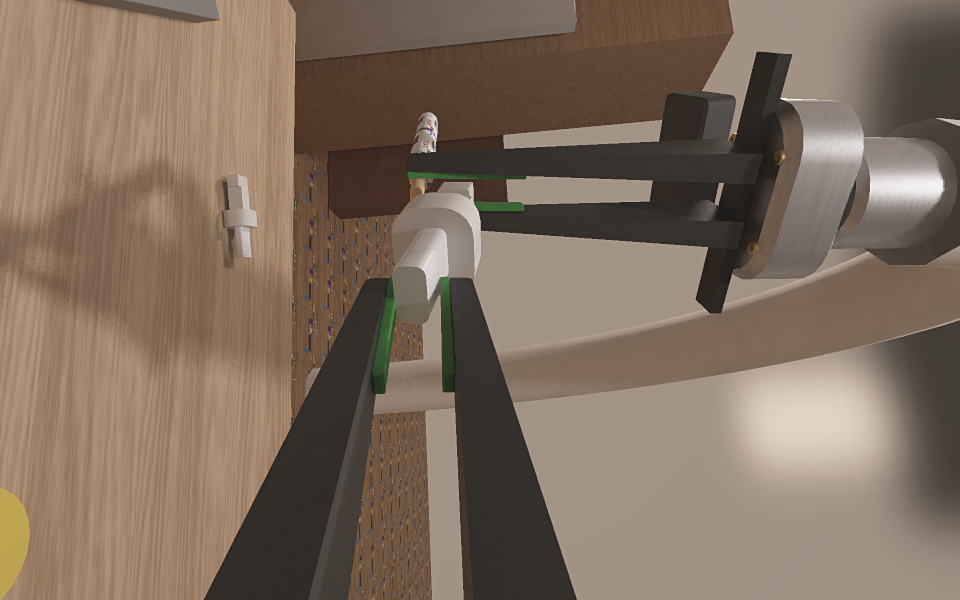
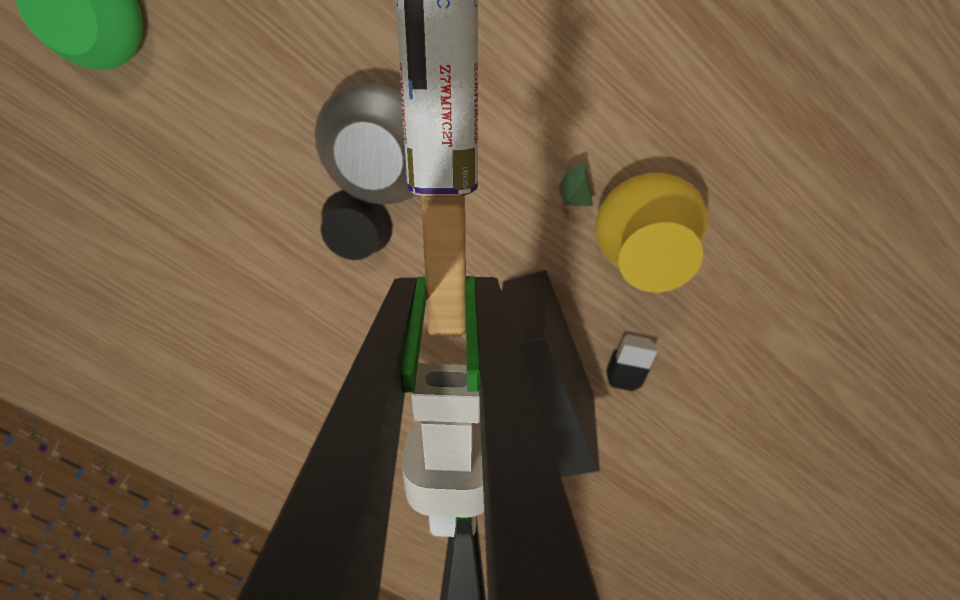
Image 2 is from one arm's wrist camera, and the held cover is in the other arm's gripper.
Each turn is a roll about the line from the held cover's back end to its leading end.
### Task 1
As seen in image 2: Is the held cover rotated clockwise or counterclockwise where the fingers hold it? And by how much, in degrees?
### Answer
Clockwise, 3°

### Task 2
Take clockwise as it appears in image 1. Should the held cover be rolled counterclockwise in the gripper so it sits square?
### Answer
No

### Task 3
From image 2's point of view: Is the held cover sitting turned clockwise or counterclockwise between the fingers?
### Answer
Clockwise
